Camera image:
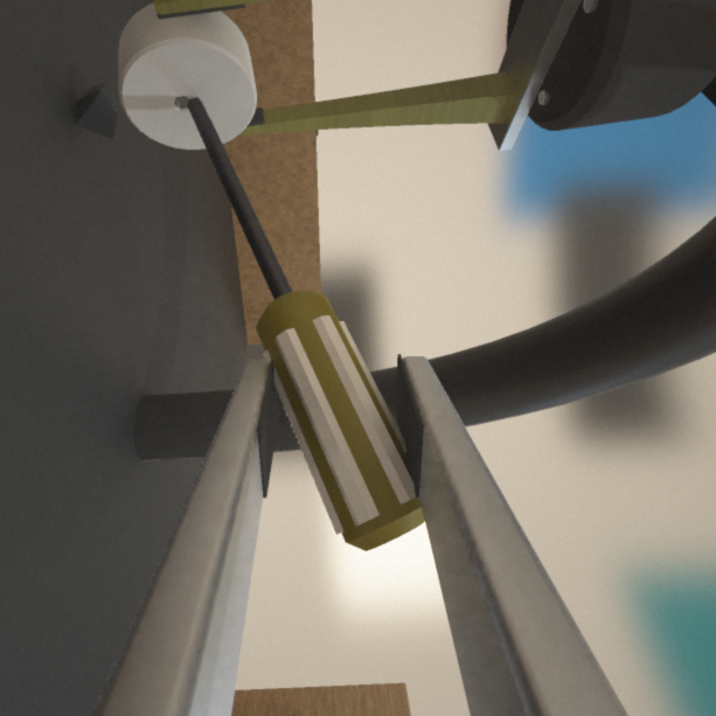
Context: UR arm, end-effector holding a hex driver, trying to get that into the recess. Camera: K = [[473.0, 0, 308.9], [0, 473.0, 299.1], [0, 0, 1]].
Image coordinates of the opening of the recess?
[182, 103]
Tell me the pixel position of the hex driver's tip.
[194, 103]
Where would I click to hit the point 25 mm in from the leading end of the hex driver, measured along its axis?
[219, 158]
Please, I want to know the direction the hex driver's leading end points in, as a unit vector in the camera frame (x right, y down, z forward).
[-0.40, -0.82, 0.41]
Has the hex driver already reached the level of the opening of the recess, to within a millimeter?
Yes
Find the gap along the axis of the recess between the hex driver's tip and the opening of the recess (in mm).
1
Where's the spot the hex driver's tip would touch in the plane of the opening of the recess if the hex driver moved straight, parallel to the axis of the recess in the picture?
[194, 101]
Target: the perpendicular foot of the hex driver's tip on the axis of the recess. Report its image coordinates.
[182, 105]
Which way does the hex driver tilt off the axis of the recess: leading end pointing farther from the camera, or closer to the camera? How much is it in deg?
3° farther
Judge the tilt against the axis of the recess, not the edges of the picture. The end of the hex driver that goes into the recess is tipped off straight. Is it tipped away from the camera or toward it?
away
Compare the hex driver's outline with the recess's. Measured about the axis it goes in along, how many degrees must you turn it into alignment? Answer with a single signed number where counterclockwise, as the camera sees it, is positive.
+10 degrees
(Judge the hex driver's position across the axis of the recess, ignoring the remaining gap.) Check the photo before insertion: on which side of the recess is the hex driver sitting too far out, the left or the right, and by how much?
The right, 4 mm
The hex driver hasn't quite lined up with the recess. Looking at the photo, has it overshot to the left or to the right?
It has overshot to the right.
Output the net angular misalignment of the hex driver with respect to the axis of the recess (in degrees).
14
